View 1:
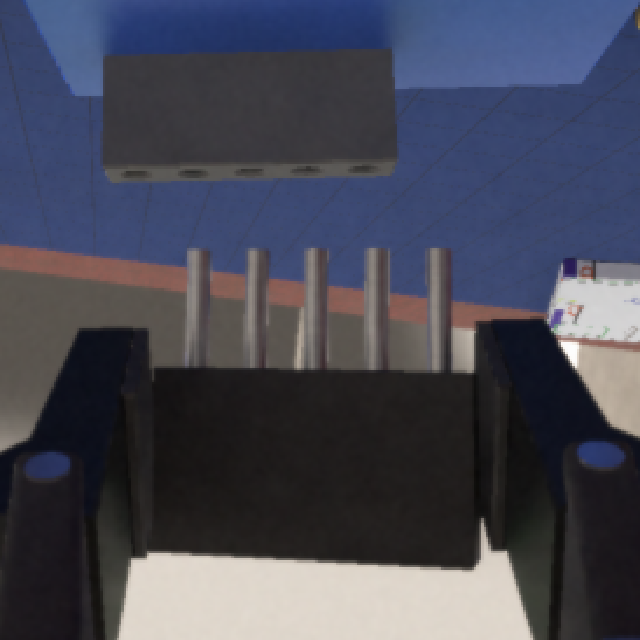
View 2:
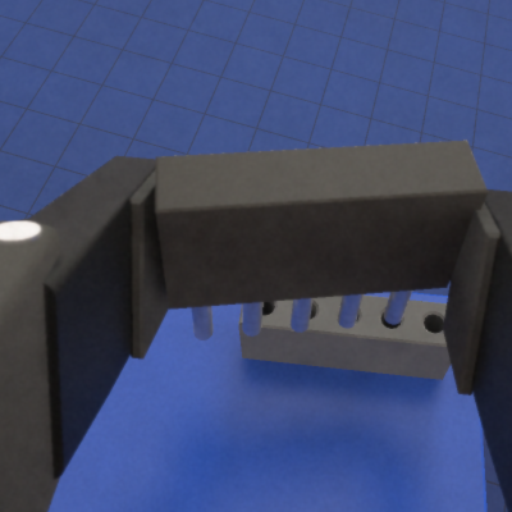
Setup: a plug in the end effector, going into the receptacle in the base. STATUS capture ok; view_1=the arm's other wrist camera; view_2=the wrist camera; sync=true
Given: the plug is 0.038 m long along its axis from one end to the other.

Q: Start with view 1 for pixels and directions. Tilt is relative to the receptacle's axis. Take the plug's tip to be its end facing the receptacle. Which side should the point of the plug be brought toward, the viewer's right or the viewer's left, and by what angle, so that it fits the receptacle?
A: The viewer's left, 2°

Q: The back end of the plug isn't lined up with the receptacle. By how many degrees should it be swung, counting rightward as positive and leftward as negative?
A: +2°

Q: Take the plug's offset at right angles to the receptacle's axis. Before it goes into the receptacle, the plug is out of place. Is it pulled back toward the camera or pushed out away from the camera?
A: Pulled back

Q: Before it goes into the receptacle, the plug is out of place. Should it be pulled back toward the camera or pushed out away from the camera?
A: Pushed out

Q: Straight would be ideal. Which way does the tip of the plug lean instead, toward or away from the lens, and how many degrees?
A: Toward the lens, 4°

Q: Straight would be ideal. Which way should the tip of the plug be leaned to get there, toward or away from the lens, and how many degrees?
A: Away from the lens, 4°

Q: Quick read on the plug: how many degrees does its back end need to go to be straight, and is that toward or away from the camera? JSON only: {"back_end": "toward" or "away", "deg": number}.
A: {"back_end": "toward", "deg": 4}

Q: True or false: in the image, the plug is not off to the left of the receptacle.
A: True
